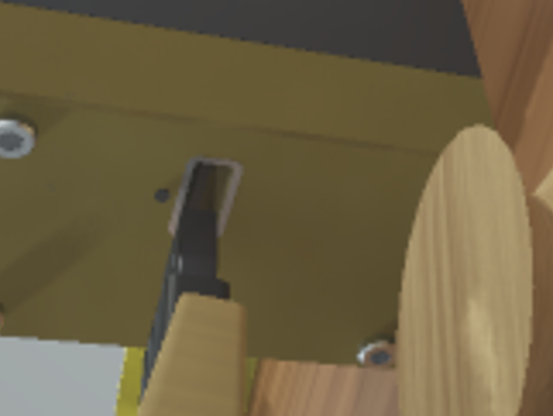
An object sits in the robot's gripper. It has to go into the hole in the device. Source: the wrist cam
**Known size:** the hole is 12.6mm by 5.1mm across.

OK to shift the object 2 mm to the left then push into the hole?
Not yet. That move goes the wrong way. Tilt the object's back end 5 degrees further from the camera, pivoting on its tip. Move the object 2 mm to the right. Then push it straight in.

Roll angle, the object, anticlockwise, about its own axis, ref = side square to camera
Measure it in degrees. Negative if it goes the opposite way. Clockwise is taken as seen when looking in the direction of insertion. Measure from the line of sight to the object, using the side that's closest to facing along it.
-9

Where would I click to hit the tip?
[190, 244]

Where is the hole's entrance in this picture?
[205, 199]

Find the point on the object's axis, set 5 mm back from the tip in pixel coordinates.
[188, 274]

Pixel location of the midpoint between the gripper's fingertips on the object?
[188, 375]

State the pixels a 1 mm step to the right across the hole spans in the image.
8.0

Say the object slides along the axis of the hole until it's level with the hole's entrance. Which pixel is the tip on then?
[191, 201]
